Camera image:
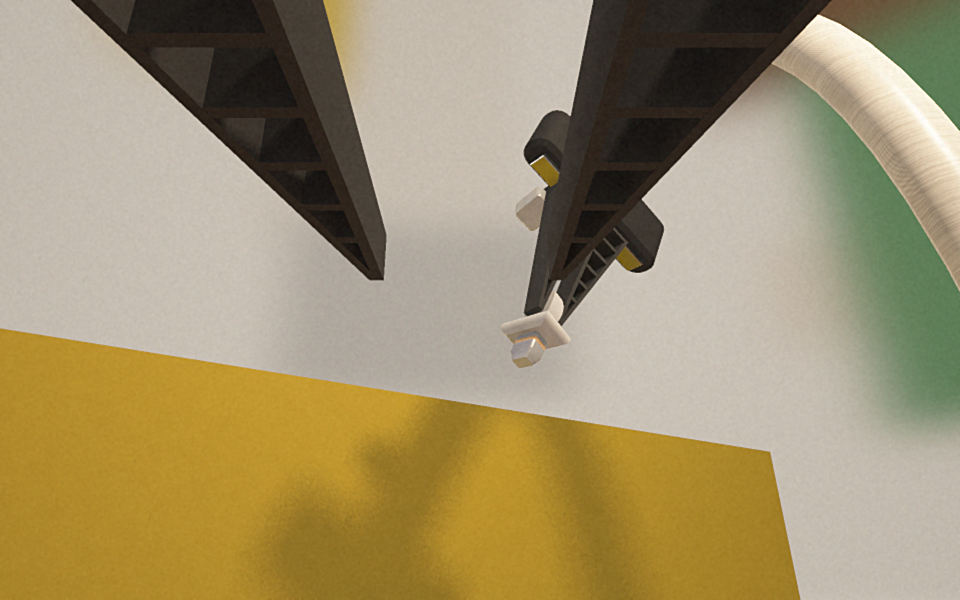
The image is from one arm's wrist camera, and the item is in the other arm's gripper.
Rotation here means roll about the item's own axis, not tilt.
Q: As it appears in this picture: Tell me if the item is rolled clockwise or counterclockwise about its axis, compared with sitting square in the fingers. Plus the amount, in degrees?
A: 8° clockwise
